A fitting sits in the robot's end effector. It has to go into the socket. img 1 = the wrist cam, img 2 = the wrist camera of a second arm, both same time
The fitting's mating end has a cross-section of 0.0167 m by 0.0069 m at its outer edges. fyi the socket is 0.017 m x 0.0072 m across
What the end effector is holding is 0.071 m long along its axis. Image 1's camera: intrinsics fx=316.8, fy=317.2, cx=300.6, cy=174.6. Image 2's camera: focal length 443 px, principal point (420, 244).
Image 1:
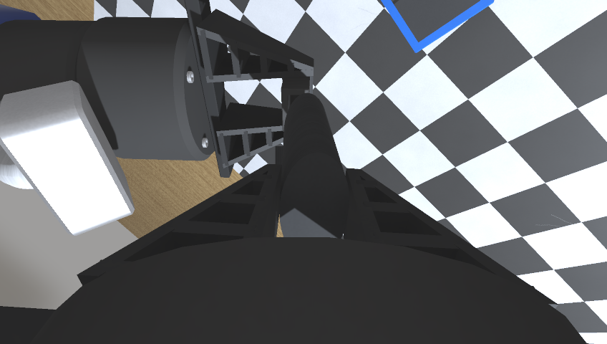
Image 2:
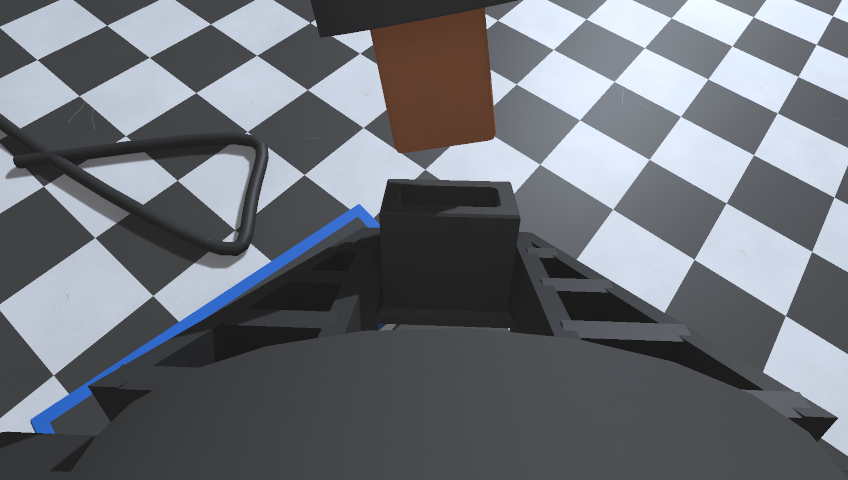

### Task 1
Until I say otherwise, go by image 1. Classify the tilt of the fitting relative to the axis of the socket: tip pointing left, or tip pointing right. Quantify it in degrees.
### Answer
3° left
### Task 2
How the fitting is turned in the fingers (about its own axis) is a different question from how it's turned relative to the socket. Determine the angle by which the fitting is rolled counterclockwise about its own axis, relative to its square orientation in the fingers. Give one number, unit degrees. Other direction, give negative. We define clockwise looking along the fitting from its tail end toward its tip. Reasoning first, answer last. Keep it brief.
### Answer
Across its tip, its midline runs from (296, 118) to (311, 118)
Square in the fingers, that would run from (296, 118) to (311, 119)
So it's rolled about 1° counterclockwise
Final answer: +1
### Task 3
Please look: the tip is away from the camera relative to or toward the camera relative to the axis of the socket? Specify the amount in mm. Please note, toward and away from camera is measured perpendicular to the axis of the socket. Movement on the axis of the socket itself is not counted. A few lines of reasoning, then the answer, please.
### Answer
Image 1: tip at (304, 118), socket at (295, 111)
Image 2: tip at (445, 140), socket at (449, 195)
Let g be the gap along the axis, d the offset away from image 1's camera, and s the offset to the right in image 1
s ≈ 4.4 mm
In image 1 it looks 2.5 mm out along the axis: 0.47 g + 0.88 d - 0.03 s = 2.5
In image 2 it looks 9.1 mm out along the axis: 0.88 g - 0.03 d + 0.47 s = 9.1
Solving: g = 7.9 mm, d = -1.3 mm
Final answer: 1.3 mm toward
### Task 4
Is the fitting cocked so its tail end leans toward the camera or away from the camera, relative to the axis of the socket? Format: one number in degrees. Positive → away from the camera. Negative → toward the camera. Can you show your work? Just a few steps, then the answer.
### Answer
If it were straight, the fitting would be seen about 29° from end-on
It's seen about 19° from end-on
Its tail end leans 29 - 19 = 10° toward the camera, so its tip points away from the camera
Final answer: -10
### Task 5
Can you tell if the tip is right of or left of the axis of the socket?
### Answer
Right
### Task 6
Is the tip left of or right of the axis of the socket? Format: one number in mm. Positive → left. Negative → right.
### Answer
-4.4
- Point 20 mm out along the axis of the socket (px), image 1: (292, 134)
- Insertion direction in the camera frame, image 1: [0.05, -0.63, 0.77]
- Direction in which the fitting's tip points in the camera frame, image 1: [-0.03, -0.48, 0.88]
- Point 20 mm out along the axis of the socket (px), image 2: (455, 72)
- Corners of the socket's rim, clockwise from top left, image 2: (401, 184), (497, 187), (501, 207), (397, 204)
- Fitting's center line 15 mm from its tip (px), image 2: (431, 45)
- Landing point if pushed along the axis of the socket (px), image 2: (444, 183)
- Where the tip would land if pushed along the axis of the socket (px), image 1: (304, 110)
